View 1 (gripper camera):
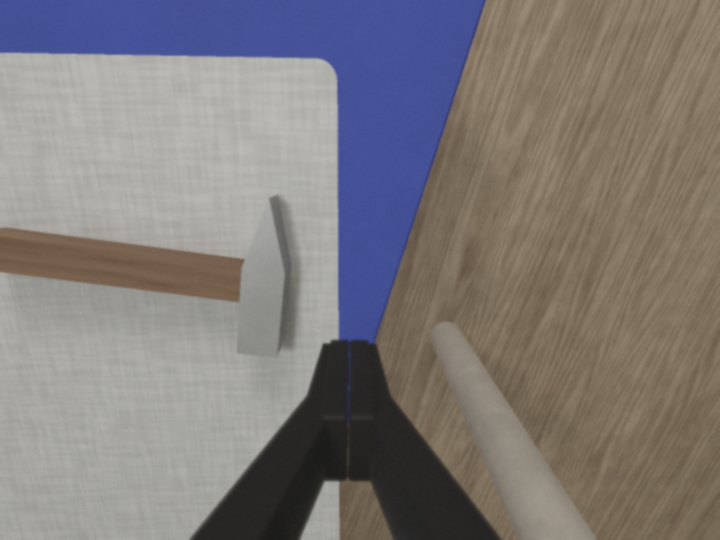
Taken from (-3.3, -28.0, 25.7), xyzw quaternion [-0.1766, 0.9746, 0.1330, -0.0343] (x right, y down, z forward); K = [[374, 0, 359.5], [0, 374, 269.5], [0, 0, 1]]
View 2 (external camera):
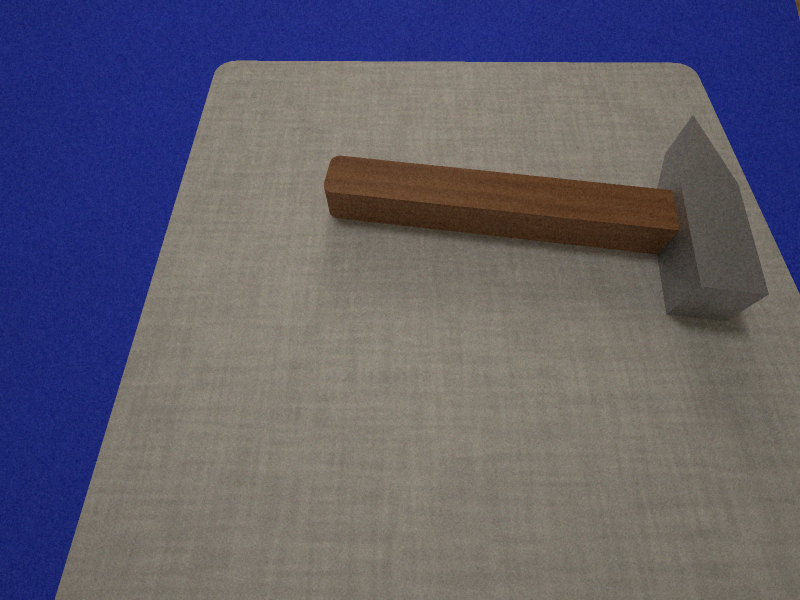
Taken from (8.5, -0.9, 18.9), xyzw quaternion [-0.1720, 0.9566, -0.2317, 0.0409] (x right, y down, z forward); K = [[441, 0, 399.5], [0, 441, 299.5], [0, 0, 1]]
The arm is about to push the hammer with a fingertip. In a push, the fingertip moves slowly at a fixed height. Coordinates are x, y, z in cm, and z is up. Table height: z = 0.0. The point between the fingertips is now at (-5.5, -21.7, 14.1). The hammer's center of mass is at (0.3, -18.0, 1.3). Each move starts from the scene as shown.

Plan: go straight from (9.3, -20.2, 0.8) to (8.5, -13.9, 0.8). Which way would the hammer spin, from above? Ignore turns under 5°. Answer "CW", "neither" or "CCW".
CCW

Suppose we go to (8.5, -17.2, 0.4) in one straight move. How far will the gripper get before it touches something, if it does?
About 17.8 cm

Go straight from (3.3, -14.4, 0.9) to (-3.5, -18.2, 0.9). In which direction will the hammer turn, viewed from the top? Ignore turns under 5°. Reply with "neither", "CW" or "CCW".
CCW
